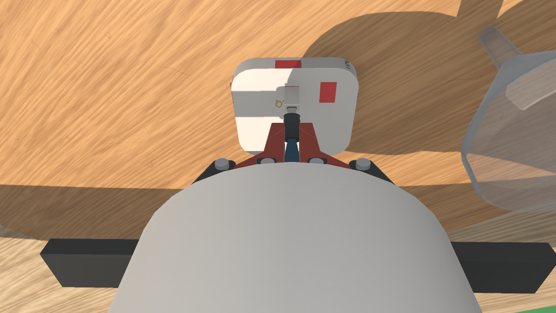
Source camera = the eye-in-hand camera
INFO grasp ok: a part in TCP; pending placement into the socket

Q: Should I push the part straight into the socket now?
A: Yes. It's lined up and straight, so slide it straight in.
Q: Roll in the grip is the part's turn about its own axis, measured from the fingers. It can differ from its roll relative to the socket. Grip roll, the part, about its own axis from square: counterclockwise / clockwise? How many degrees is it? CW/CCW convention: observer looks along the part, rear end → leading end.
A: Hard to tell from this view: probably between 29° clockwise and 6° counterclockwise. A closer look or another angle would help.
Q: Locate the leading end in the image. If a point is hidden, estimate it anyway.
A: (291, 108)
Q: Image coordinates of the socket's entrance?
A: (291, 108)
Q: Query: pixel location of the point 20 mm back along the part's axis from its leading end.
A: (291, 139)
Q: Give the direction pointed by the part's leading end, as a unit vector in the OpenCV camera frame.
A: [0.03, -0.72, 0.69]
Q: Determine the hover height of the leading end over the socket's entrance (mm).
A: 0
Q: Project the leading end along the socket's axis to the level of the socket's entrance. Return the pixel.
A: (291, 108)
